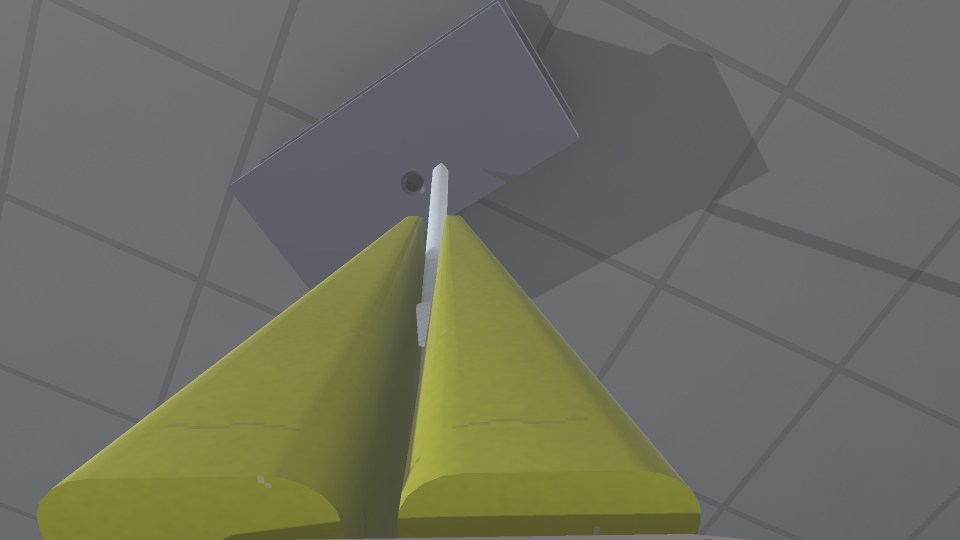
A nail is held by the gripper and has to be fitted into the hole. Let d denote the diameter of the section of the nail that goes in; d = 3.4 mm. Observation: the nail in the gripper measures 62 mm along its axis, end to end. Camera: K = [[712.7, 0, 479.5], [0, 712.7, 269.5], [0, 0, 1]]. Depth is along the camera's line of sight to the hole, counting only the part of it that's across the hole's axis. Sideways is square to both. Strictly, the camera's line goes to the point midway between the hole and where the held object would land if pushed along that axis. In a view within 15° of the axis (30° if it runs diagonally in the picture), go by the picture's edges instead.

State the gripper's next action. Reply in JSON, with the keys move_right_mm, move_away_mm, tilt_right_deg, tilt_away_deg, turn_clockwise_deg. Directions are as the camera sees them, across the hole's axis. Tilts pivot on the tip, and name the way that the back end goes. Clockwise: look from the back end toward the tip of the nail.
{"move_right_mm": -3.7, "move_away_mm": 8.5, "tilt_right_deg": -7, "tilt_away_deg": -3, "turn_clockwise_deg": 0}

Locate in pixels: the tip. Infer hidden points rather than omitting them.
[441, 164]

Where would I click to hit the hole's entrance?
[413, 183]

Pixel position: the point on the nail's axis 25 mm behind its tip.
[438, 213]

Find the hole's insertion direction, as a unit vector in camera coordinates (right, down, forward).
[0.07, -0.41, 0.91]

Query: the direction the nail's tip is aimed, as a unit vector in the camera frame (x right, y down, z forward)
[-0.02, -0.50, 0.87]

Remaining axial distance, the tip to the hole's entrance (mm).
5 mm

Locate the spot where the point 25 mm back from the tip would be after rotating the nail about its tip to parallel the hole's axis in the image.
[425, 201]
